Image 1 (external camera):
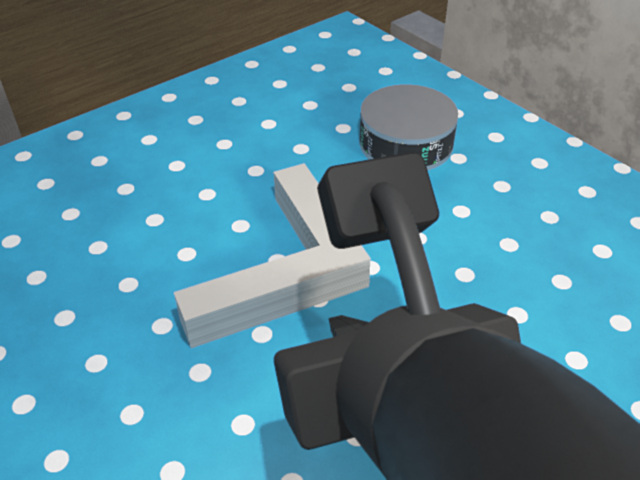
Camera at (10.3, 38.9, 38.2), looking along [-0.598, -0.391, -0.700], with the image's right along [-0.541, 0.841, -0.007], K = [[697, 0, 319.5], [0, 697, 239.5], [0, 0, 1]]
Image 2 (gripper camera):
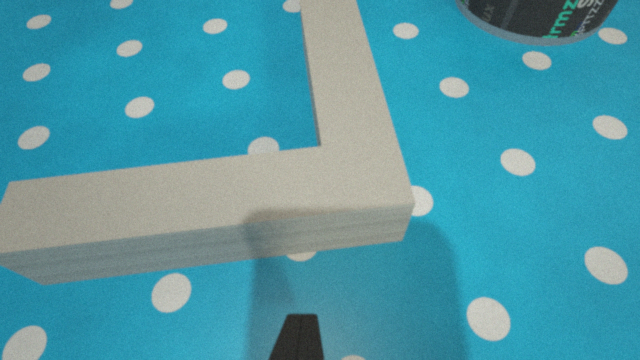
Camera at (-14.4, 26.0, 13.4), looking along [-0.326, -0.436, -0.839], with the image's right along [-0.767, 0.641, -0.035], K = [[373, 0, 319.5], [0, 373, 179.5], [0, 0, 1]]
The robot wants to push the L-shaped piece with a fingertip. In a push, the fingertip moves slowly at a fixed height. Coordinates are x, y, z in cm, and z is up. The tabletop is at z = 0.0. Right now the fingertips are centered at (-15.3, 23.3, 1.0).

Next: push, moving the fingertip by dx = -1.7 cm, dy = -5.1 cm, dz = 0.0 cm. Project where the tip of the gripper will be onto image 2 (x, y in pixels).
(255, 189)

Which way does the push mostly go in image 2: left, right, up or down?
up

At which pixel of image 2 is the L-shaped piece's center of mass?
(273, 153)

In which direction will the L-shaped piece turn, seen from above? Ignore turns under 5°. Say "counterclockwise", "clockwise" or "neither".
clockwise

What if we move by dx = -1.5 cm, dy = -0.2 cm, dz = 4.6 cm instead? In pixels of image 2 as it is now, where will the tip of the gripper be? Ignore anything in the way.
(333, 226)

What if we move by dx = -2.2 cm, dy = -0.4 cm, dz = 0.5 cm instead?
(346, 264)
